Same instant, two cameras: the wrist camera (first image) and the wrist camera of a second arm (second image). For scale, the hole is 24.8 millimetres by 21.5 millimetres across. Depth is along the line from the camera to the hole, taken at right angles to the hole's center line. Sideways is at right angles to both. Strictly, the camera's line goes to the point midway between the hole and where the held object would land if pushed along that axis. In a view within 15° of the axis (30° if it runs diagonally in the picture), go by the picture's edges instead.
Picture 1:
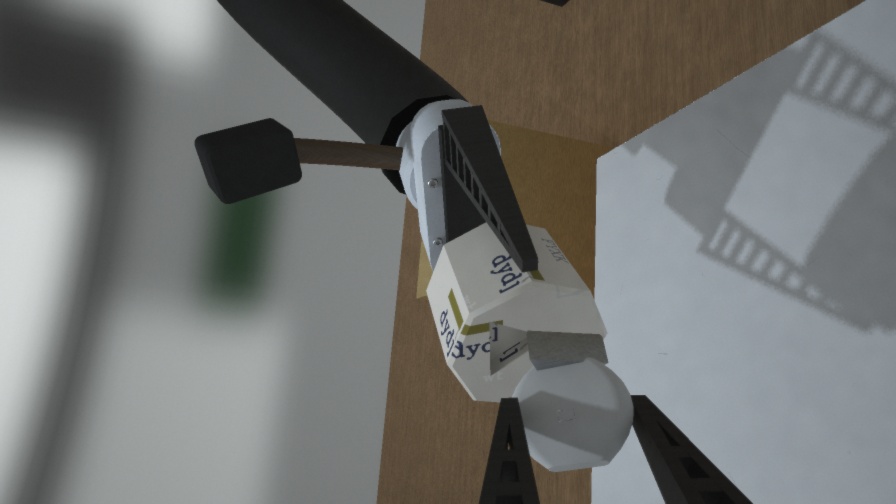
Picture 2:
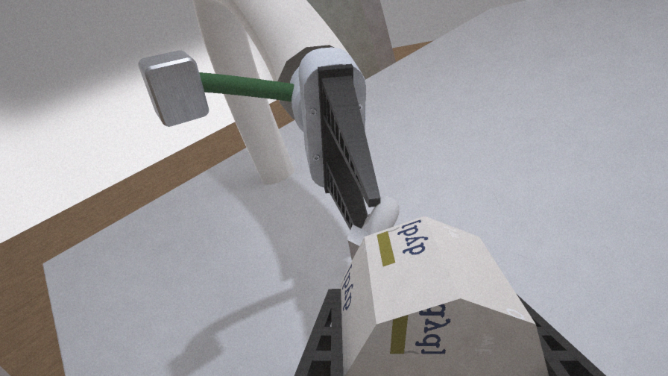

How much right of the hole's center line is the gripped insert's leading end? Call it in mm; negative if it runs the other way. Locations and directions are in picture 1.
13.6
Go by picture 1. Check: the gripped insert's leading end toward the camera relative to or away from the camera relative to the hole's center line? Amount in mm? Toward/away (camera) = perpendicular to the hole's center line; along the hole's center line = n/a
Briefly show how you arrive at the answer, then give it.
Picture 1: tip at (557, 342), hole at (510, 345)
Picture 2: tip at (365, 260), hole at (406, 265)
Let g be the gap along the axis, d the offset away from picture 1's camera, and s the offset to the right in picture 1
s ≈ 13.6 mm
In picture 1 it looks 4.6 mm out along the axis: 0.73 g + 0.68 d - 0.04 s = 4.6
In picture 2 it looks 6.0 mm out along the axis: 0.61 g - 0.49 d - 0.62 s = 6.0
Solving: g = 16.0 mm, d = -9.6 mm
Answer: 9.6 mm toward
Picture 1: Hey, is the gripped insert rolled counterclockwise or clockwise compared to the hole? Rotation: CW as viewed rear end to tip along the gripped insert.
counterclockwise
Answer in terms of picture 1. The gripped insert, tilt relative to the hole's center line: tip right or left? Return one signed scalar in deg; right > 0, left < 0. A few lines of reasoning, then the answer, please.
Tip at (557, 342)
30 mm back along its center line: (575, 446)
If it were straight, that would be at (604, 425)
The difference has a component of 35.1 px left
At about 3.99 px/mm, that's 35.1 / 3.99 = 8.8 mm
Its rear end leans asin(8.8 / 30) = 17° that way, so its tip points right
Answer: 17
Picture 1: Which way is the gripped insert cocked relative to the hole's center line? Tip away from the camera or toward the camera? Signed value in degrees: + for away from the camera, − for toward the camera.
-13
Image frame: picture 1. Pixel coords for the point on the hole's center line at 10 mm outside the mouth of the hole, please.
(520, 367)
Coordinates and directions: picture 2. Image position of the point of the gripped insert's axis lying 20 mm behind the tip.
(375, 228)
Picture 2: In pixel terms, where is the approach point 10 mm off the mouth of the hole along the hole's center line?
(402, 249)
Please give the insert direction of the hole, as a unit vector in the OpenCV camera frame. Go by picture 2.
[0.00, 0.42, -0.91]
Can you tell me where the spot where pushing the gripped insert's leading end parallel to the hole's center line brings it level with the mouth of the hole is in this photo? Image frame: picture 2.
(368, 285)
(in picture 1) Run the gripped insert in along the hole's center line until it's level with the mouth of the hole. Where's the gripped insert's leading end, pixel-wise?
(538, 309)
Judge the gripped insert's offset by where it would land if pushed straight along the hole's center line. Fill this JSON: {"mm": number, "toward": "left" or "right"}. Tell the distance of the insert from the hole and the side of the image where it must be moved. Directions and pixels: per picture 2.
{"mm": 15.5, "toward": "right"}
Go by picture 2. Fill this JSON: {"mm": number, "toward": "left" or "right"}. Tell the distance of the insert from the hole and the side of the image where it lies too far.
{"mm": 15.5, "toward": "left"}
